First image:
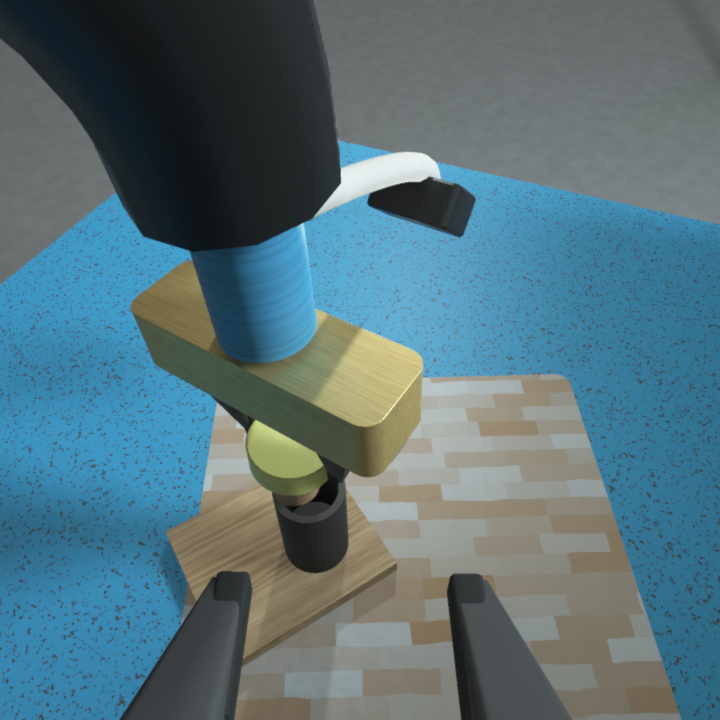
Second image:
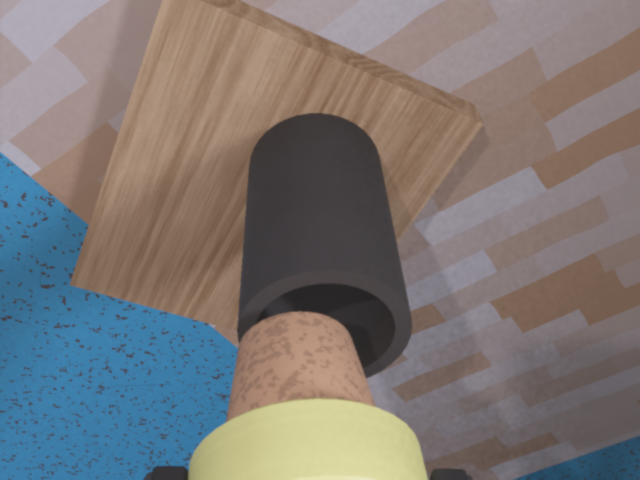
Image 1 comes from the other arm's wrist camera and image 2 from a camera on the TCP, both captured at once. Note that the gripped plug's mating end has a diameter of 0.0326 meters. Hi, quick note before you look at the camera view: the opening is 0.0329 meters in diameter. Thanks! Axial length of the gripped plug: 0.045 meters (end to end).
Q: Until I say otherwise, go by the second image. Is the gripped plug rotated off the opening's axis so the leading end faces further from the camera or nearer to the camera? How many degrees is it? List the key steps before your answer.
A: If it were straight, the gripped plug would be seen about 50° from end-on
It's seen about 50° from end-on
Its back end leans 50 - 50 = 0°
Final answer: 0 degrees

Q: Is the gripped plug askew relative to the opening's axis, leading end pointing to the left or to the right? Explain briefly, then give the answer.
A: Leading end at (295, 351)
30 mm back along its center line: (306, 469)
If it were straight, that would be at (297, 470)
The difference has a component of 8.5 px to the right
At about 5.07 px/mm, that's 8.5 / 5.07 = 1.7 mm
Its back end leans asin(1.7 / 30) = 3° that way, so its leading end points to the left
Final answer: Left

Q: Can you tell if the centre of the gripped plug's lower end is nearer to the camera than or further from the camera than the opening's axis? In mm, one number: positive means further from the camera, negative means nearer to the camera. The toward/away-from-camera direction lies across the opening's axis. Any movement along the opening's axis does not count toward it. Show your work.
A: The second image: leading end at (295, 351), opening at (325, 333)
The first image: leading end at (295, 483), opening at (308, 489)
Let g be the gap along the axis, d the offset away from the second image's camera, and s the offset to the right in the second image
s ≈ -7.0 mm
In the second image it looks 3.6 mm out along the axis: 0.76 g + 0.66 d + 0.02 s = 3.6
In the first image it looks 4.0 mm out along the axis: 0.5 g - 0.64 d - 0.58 s = 4.0
Solving: g = 2.9 mm, d = 2.3 mm
Final answer: 2.3
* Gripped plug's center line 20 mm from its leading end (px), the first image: (294, 465)
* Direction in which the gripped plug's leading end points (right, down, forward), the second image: [-0.10, -0.65, 0.75]
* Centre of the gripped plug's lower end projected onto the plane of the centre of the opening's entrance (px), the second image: (295, 341)
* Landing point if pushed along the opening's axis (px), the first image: (296, 486)
